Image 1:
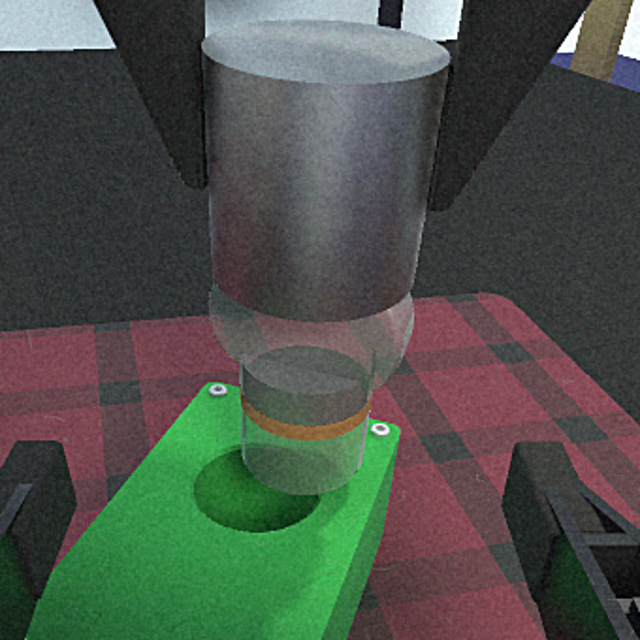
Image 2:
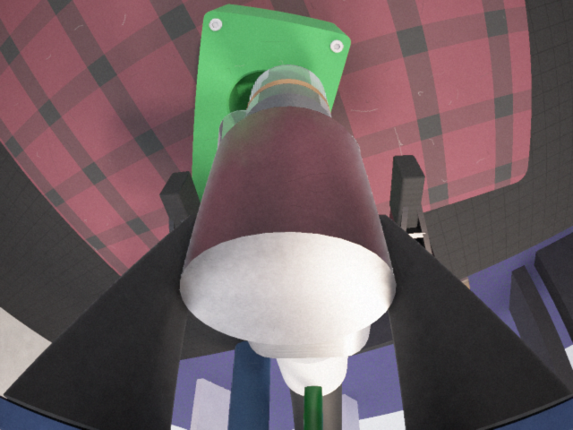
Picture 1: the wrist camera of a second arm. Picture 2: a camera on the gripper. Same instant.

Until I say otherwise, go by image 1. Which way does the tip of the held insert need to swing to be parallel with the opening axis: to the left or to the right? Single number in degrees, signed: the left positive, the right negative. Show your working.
Tip at (302, 453)
50 mm back along its center line: (312, 278)
If it were straight, that would be at (314, 272)
The difference has a component of 2.3 px to the left
At about 4.75 px/mm, that's 2.3 / 4.75 = 0.5 mm
Its rear end leans asin(0.5 / 50) = 1° that way, so its tip points to the right
So: 1

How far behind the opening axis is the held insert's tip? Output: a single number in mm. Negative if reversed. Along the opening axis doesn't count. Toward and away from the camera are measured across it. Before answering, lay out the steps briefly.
Image 1: tip at (302, 453), opening at (256, 484)
Image 2: tip at (288, 98), opening at (264, 106)
Let g be the gap along the axis, d the offset away from image 1's camera, and s the offset to the right in image 1
s ≈ 11.3 mm
In image 1 it looks 8.0 mm out along the axis: 0.74 g + 0.67 d - 0.03 s = 8.0
In image 2 it looks -4.9 mm out along the axis: 0.38 g - 0.88 d - 0.28 s = -4.9
Solving: g = 6.8 mm, d = 4.9 mm
So: 4.9

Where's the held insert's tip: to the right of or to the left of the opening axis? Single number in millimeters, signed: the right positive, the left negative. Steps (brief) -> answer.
Tip at (302, 453), opening at (256, 484)
Gap along the axis ≈ 6.8 mm
Pushed straight in, it lands at (300, 474)
Its miss has a component of 43.7 px to the right
Scale that way ≈ 3.87 px/mm
Offset = 43.7 / 3.87 = 11.3 mm
So: 11.3

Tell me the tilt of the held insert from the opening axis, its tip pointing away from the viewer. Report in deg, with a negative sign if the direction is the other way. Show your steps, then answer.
If it were straight, the held insert would be seen about 51° from end-on
It's seen about 47° from end-on
Its rear end leans 51 - 47 = 4° toward the viewer, so its tip points away from the viewer
So: 4
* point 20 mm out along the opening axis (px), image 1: (257, 422)
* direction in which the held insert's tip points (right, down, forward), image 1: [-0.04, 0.75, 0.66]
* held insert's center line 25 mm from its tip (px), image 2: (288, 126)
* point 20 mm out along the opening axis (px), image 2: (260, 124)
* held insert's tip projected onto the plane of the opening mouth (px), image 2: (288, 92)
